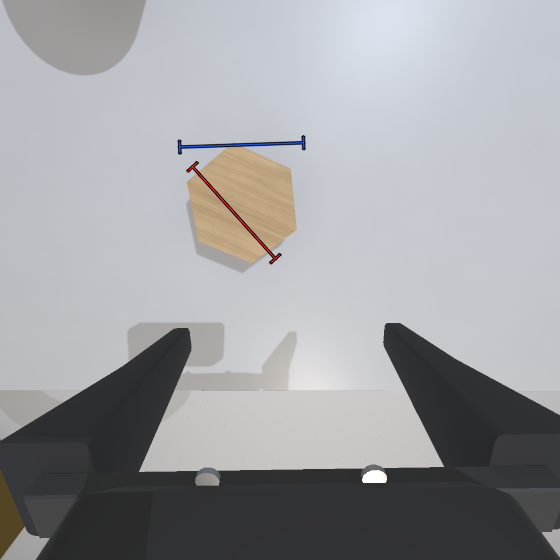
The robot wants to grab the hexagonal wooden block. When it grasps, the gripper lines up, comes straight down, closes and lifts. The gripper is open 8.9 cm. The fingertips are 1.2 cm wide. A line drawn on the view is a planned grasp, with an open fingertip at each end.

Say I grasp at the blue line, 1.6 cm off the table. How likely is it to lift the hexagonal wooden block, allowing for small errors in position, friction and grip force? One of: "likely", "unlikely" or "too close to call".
unlikely

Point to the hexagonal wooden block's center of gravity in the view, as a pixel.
(245, 204)
